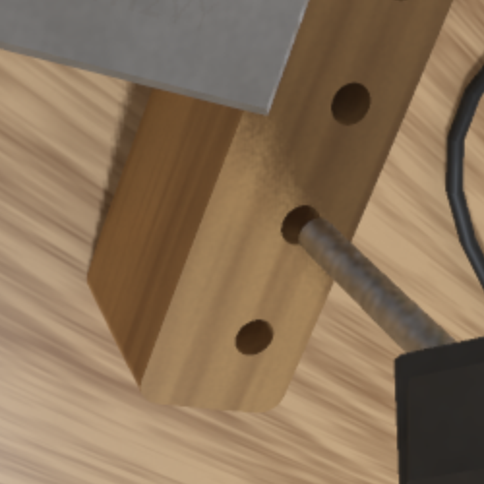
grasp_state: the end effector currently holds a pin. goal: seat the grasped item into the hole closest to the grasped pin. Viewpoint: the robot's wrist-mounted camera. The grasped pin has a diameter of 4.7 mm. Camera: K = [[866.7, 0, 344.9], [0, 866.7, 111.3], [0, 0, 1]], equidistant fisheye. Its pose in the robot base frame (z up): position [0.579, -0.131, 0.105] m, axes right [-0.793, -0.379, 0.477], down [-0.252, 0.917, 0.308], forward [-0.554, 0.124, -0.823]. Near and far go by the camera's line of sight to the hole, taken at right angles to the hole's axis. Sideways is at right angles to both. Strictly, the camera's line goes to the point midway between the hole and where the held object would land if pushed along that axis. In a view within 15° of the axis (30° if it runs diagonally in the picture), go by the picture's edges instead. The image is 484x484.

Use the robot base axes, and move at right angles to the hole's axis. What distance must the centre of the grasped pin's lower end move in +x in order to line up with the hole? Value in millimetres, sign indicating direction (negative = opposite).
-1.6
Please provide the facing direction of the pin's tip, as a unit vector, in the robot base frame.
[0.15, -0.09, -0.99]
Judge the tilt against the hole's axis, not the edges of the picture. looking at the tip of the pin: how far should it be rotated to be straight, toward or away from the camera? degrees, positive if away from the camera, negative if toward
+9.8°
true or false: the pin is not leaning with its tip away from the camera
true
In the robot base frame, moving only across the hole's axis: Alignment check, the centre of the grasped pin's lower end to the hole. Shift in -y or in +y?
+y
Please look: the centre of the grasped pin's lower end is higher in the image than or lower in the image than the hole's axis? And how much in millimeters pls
higher, 0.4 mm
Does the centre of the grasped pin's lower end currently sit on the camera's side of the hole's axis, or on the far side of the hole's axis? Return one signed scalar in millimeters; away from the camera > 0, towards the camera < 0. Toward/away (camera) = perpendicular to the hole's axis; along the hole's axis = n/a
-2.0
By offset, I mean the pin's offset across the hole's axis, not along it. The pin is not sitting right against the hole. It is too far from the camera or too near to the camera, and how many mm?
Too near to the camera, by 2.0 mm.
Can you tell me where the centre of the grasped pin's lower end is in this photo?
x=314, y=233
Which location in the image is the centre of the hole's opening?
x=300, y=225
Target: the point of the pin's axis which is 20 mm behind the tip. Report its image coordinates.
x=410, y=327
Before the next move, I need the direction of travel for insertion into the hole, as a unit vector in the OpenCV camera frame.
[-0.48, -0.31, 0.82]
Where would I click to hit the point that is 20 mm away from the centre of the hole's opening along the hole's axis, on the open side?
x=377, y=297
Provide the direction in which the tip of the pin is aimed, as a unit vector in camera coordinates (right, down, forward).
[-0.55, -0.42, 0.72]
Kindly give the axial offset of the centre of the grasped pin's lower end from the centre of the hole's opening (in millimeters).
5.9 mm
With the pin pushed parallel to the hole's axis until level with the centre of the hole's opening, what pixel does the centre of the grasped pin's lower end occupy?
x=294, y=214
